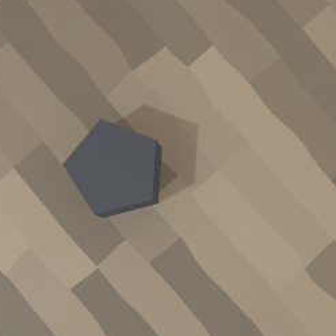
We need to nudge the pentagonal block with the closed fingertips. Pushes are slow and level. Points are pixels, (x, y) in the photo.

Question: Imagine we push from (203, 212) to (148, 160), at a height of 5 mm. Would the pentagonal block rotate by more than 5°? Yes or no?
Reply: Yes
